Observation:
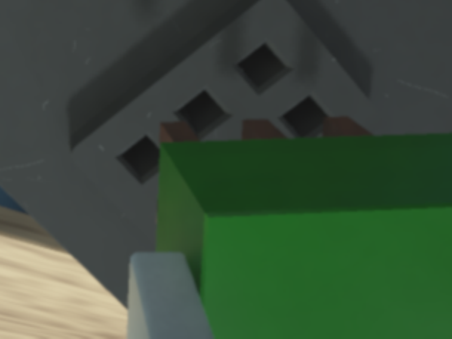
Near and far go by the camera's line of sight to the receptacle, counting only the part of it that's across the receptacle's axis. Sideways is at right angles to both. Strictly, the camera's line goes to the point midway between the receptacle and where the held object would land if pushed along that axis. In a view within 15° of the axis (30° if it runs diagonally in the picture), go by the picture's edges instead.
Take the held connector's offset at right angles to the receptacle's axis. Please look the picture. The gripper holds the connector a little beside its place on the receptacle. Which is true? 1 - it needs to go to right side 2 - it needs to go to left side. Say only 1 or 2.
2
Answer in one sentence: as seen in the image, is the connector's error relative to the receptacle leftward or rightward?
Its error is rightward.
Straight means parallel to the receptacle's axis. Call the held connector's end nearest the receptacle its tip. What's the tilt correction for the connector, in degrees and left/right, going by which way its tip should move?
5° right
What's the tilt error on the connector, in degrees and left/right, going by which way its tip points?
5° left
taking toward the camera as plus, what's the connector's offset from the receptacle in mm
+1 mm
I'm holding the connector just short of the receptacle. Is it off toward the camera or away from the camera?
It's off toward the camera.
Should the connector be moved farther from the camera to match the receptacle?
Yes
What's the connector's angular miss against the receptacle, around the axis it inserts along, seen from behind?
42 degrees clockwise
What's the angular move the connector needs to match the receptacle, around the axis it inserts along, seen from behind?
42 degrees counterclockwise
